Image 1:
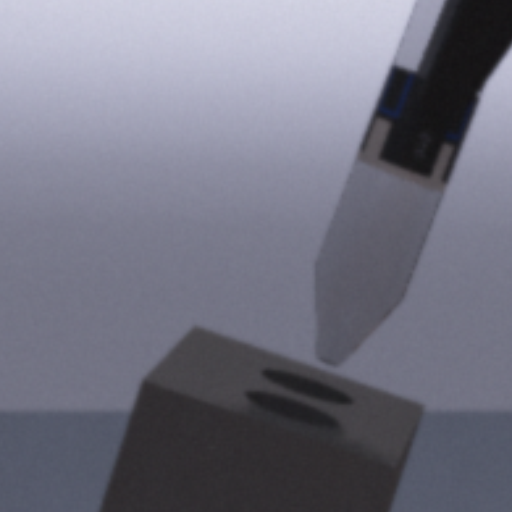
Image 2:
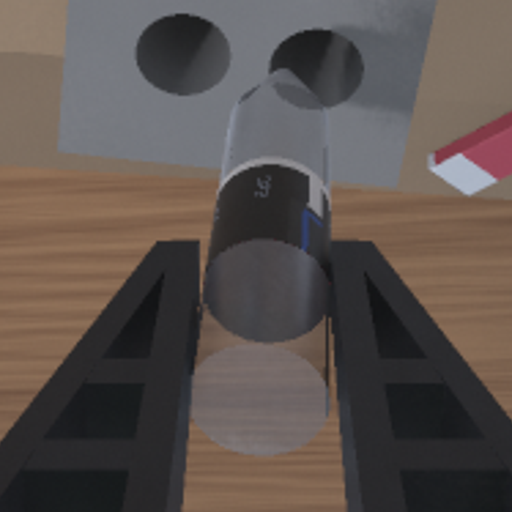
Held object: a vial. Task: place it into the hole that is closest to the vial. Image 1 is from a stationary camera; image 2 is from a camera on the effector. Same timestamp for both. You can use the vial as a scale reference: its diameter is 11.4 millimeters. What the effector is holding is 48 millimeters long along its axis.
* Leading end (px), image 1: [328, 362]
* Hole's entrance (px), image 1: [292, 408]
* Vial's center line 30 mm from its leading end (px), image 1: [417, 128]
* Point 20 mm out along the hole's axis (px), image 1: [344, 250]
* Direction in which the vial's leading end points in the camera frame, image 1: [-0.36, 0.93, 0.02]
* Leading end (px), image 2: [283, 78]
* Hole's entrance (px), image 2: [316, 70]
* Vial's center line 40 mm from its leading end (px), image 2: [263, 324]
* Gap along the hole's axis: 6 mm
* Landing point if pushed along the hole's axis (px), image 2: [282, 52]
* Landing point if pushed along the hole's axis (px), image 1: [312, 408]
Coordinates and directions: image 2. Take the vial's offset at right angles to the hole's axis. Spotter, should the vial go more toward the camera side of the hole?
No
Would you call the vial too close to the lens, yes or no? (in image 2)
Yes
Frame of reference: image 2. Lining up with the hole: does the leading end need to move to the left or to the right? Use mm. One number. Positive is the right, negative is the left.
4
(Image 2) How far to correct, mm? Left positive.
-4 mm
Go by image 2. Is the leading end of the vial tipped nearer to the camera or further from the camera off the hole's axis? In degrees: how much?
Further, 3 degrees
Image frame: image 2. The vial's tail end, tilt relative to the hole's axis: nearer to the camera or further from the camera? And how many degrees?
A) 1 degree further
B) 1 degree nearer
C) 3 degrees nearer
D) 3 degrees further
C
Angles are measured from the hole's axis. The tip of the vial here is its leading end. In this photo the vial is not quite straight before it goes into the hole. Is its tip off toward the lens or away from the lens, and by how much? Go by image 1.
Toward the lens, 4°
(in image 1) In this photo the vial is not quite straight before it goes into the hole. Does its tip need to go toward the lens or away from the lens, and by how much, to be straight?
Away from the lens, 4°
